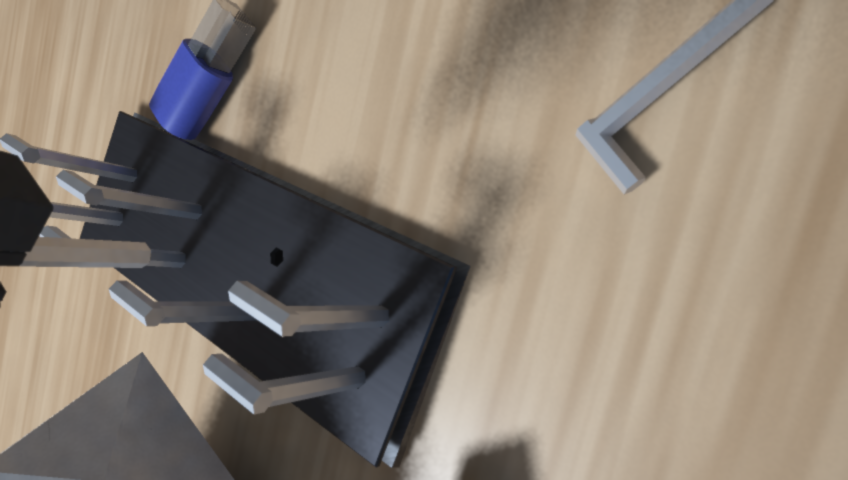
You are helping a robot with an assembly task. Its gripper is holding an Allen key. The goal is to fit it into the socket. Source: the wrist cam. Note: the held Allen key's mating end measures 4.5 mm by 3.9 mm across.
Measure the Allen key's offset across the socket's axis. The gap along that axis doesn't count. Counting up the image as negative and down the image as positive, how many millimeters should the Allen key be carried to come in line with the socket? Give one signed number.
-2.0 mm
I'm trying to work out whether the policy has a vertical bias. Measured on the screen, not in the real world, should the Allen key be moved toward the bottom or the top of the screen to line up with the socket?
Top
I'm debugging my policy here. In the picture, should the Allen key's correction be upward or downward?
Upward
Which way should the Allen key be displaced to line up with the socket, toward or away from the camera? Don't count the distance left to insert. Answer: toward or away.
away
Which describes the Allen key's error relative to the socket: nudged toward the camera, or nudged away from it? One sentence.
It's nudged toward the camera.
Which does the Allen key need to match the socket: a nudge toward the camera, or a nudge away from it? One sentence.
It needs a nudge away from the camera.
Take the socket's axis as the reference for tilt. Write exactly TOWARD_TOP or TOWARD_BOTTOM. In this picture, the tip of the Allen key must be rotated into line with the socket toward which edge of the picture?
TOWARD_BOTTOM
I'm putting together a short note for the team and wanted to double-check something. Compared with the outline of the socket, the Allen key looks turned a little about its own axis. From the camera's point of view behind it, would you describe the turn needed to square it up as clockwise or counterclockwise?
Counterclockwise
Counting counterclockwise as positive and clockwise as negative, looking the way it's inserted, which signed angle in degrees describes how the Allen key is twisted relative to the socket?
-17°
